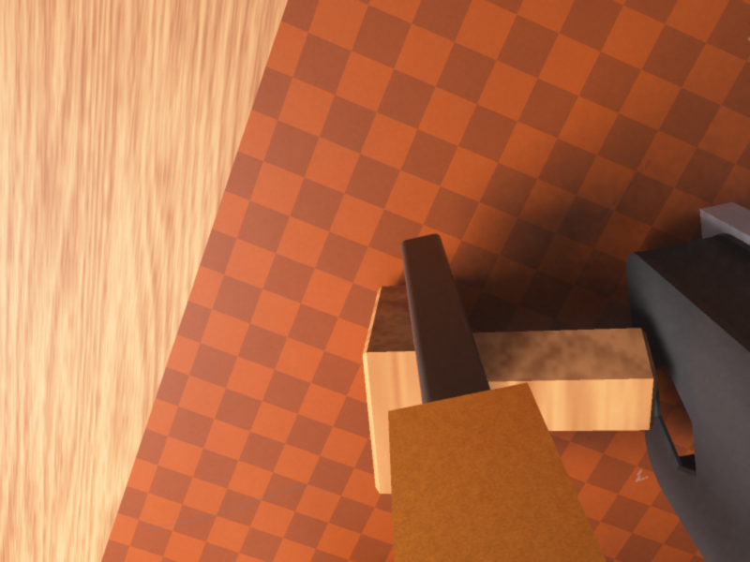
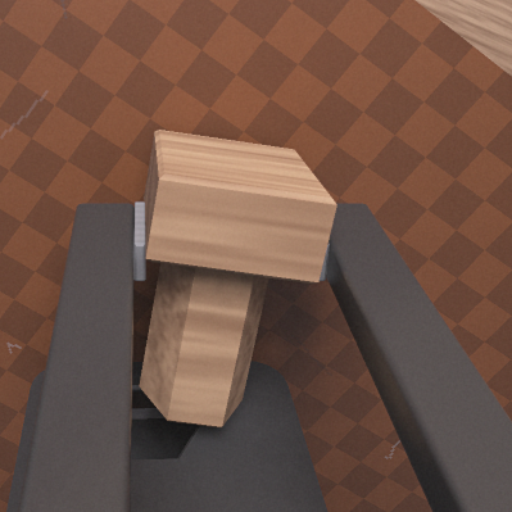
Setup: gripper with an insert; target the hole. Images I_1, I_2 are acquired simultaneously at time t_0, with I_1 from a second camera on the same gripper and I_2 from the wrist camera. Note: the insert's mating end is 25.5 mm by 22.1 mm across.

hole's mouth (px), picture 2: (146, 419)
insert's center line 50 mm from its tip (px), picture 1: (423, 382)
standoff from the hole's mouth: 4.5 mm

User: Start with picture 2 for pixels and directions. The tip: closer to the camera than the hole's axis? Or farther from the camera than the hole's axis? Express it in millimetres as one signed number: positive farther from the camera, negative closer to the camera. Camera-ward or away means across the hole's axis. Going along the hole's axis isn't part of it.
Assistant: 3.0
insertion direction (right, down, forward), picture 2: [0.00, 0.94, 0.34]

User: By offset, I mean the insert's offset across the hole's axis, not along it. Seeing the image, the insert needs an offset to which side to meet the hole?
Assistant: The left

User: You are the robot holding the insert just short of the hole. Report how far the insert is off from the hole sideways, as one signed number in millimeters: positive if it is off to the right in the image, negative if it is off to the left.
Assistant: +10.4 mm
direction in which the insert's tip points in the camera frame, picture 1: [0.99, -0.04, -0.13]
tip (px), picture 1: (642, 378)

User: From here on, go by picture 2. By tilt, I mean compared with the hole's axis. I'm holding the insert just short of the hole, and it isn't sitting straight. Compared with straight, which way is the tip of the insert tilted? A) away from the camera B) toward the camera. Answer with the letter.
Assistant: B
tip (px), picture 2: (190, 397)
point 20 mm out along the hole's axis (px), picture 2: (147, 351)
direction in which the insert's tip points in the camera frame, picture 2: [-0.15, 0.96, 0.25]
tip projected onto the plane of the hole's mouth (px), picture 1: (663, 374)

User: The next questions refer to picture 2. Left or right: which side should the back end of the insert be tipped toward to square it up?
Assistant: Left

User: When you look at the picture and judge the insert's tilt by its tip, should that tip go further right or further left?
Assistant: The tip should go further right.
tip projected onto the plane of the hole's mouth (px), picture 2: (189, 412)
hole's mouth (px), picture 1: (671, 419)
